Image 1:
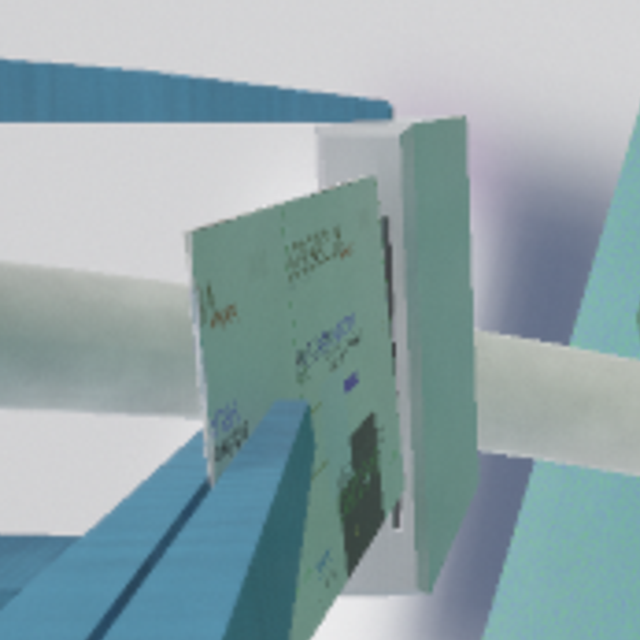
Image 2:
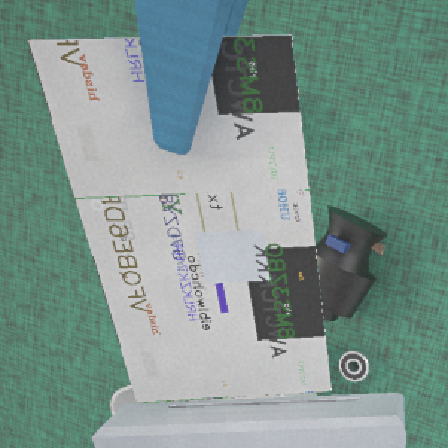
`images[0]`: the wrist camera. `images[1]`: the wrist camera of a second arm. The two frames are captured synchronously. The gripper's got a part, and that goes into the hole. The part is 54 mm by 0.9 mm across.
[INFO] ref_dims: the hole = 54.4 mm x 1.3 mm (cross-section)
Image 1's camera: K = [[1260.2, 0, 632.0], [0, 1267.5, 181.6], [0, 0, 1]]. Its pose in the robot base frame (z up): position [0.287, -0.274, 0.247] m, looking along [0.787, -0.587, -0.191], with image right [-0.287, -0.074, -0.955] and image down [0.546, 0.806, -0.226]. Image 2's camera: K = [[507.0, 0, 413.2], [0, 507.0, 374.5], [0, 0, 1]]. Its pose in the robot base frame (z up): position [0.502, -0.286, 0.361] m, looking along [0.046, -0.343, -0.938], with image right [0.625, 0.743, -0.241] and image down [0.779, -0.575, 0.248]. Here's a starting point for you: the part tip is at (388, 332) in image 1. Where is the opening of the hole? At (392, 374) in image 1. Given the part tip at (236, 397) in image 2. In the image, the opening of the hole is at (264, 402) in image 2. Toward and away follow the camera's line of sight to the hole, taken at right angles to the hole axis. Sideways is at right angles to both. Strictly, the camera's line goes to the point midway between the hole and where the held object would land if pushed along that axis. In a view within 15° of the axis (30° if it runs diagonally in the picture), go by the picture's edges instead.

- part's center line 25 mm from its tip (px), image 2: (218, 313)
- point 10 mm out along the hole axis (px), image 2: (258, 371)
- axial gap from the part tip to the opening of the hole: 2.1 mm
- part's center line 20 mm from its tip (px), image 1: (361, 357)
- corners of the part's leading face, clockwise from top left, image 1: (371, 182), (376, 182), (404, 479), (399, 480)
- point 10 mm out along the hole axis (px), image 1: (379, 388)
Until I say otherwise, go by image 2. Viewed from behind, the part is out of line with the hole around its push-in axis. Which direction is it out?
Counterclockwise
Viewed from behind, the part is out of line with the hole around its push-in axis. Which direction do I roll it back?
Clockwise
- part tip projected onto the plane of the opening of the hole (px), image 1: (390, 330)
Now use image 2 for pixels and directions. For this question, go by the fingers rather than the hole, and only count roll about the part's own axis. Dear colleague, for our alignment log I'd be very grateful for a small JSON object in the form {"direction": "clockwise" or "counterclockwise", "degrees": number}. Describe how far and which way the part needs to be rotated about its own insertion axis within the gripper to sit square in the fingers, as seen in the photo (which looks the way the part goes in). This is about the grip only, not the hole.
{"direction": "clockwise", "degrees": 3.2}
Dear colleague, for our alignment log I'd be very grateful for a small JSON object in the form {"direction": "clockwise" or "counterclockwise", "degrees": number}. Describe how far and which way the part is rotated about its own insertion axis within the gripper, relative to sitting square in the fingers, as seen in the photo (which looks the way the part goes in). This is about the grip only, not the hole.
{"direction": "counterclockwise", "degrees": 3.2}
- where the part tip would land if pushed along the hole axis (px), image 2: (237, 403)
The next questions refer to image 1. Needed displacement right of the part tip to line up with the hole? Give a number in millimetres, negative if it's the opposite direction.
0.1
